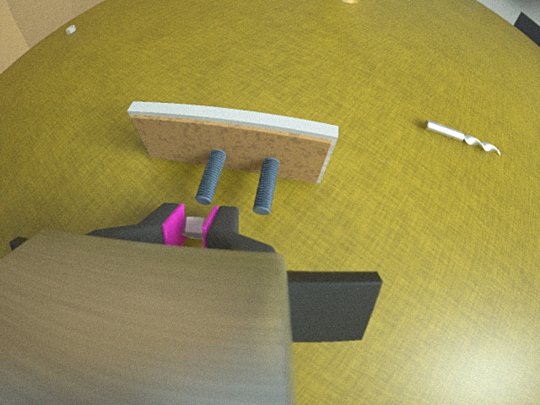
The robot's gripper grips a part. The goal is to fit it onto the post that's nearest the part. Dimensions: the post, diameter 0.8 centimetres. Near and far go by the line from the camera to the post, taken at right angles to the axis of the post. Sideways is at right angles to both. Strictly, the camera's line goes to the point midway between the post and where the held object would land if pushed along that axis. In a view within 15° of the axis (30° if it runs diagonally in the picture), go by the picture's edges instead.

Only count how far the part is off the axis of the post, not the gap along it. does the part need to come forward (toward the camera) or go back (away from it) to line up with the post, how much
forward, 3.6 mm

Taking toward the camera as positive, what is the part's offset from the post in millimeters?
-3.6 mm

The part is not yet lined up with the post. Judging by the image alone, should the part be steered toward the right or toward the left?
Toward the left

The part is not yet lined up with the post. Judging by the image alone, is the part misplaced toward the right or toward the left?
Toward the right

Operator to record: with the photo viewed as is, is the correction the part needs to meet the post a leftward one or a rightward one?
Leftward

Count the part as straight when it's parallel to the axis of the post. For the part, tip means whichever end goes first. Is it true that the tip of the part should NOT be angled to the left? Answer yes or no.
yes

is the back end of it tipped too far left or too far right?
right

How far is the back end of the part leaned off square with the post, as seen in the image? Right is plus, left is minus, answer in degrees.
8.7°
